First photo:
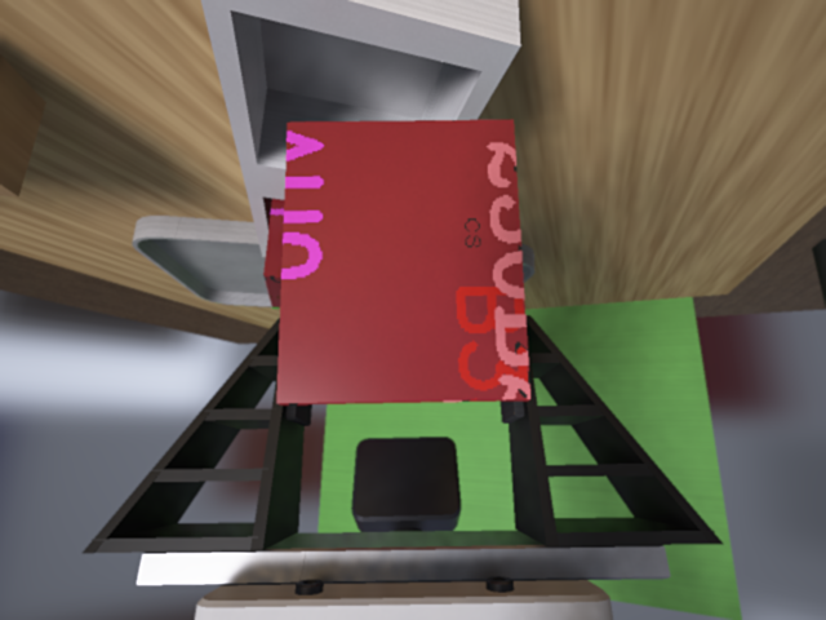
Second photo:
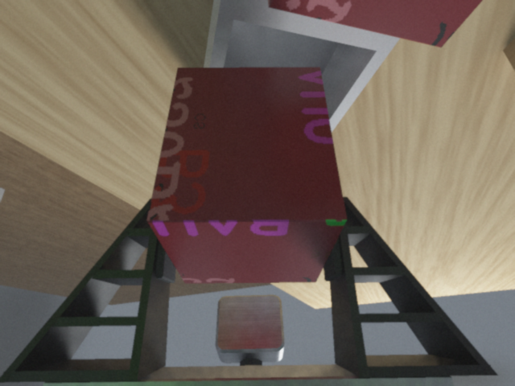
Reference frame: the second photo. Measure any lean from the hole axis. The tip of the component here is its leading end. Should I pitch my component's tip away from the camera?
No.
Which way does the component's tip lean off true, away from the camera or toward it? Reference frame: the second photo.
Away
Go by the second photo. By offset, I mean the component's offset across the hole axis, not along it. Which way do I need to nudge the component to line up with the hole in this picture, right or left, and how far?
Right, 15.2 mm
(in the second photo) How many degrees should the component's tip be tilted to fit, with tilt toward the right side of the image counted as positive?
-2°
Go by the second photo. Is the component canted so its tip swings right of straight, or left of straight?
Right
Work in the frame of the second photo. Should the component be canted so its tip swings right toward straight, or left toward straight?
Left
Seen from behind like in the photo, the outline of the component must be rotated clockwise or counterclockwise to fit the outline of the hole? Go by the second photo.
clockwise
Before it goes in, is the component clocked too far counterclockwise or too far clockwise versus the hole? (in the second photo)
counterclockwise
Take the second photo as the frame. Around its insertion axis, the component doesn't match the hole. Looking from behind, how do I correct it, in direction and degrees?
Clockwise by 15°
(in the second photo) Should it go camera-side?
No.
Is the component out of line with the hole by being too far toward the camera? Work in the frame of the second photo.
Yes
